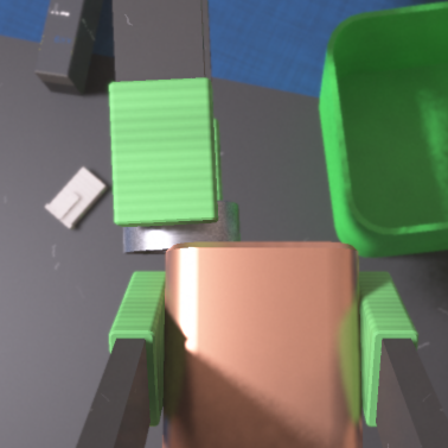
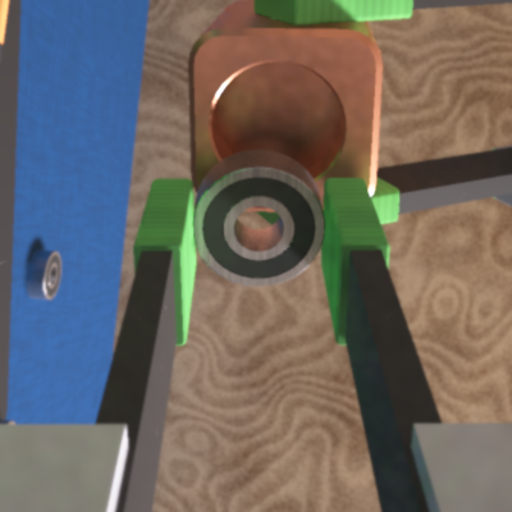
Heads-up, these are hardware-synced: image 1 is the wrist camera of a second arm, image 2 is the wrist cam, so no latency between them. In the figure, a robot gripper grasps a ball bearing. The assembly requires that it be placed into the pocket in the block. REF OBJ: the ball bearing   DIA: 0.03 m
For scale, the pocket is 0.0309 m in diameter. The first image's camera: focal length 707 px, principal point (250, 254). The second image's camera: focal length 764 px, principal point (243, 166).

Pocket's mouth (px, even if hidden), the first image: (258, 255)
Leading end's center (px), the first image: (182, 250)
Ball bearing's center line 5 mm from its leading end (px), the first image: (182, 231)
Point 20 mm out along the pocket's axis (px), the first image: (258, 177)
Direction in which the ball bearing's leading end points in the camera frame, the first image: [0.05, 1.00, -0.04]
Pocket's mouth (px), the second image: (276, 128)
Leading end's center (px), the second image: (258, 208)
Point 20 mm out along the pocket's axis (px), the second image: (271, 154)
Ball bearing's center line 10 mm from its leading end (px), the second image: (258, 226)
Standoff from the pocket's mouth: 2 mm
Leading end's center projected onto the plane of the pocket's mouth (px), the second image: (258, 205)
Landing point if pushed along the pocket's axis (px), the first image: (182, 257)
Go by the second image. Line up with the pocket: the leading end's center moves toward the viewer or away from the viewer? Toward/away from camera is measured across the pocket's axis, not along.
Toward
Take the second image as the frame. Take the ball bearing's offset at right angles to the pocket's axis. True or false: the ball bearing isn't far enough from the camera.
False
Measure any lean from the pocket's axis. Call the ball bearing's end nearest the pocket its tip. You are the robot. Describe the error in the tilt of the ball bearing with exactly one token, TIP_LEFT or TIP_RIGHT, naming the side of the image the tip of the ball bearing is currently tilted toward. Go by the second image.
TIP_LEFT
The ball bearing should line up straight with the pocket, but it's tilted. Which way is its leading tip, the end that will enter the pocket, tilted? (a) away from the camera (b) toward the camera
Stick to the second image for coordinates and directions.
b
